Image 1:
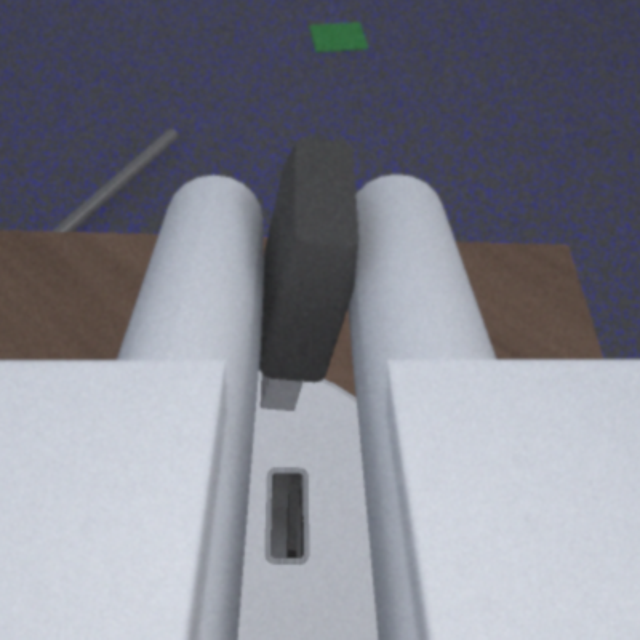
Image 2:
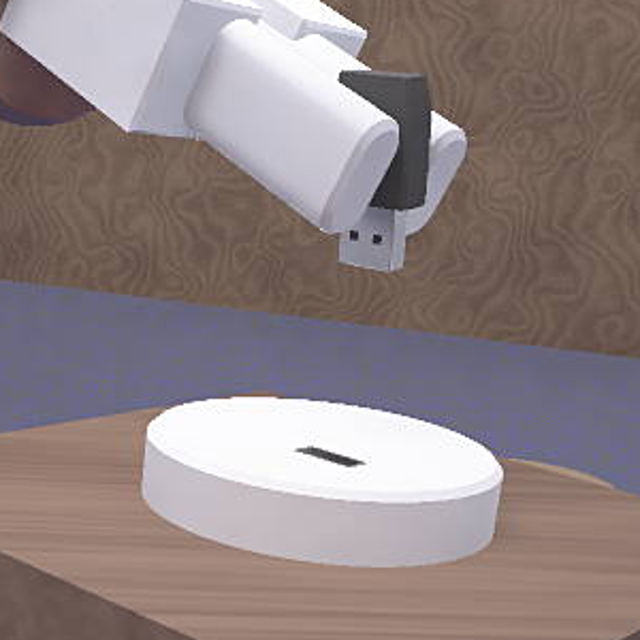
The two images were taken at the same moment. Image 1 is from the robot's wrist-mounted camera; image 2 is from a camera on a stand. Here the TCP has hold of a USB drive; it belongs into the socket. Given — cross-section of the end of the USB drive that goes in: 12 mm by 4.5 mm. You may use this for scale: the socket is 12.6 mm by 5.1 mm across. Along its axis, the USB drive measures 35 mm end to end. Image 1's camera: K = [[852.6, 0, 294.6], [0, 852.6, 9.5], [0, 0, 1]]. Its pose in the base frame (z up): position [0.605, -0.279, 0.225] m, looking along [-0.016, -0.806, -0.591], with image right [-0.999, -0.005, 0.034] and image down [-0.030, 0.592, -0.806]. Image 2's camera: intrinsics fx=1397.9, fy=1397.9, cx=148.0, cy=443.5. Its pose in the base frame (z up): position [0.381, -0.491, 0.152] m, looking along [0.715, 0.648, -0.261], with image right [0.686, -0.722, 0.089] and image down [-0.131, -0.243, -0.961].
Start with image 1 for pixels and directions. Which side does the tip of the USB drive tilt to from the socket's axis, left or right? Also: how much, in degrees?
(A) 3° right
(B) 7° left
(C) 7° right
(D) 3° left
B
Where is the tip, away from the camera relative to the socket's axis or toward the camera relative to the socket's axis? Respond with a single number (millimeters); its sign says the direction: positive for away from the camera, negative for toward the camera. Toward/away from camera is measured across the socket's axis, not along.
2.0
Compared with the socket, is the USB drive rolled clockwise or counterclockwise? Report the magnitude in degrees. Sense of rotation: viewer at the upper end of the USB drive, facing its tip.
0°
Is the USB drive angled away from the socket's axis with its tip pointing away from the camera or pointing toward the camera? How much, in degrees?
0°
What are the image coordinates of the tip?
[278, 367]
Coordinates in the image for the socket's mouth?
[287, 514]
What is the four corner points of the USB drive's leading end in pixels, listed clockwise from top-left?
[263, 325], [295, 329], [294, 412], [259, 409]
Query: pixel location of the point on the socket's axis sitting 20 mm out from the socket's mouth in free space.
[291, 450]
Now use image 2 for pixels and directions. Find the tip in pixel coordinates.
[370, 265]
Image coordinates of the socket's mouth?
[329, 456]
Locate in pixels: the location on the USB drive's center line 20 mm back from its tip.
[377, 158]
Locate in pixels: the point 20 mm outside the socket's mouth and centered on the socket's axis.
[342, 357]
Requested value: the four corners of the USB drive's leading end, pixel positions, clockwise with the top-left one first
[337, 262], [351, 258], [403, 268], [390, 272]
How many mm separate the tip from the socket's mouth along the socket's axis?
37.9 mm
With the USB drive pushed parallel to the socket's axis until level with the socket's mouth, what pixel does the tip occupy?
[345, 457]
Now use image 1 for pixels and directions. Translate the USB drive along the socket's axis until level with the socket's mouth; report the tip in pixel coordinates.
[273, 500]
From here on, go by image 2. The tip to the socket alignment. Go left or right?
Left
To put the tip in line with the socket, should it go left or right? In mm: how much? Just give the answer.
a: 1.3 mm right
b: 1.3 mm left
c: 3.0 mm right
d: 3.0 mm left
d
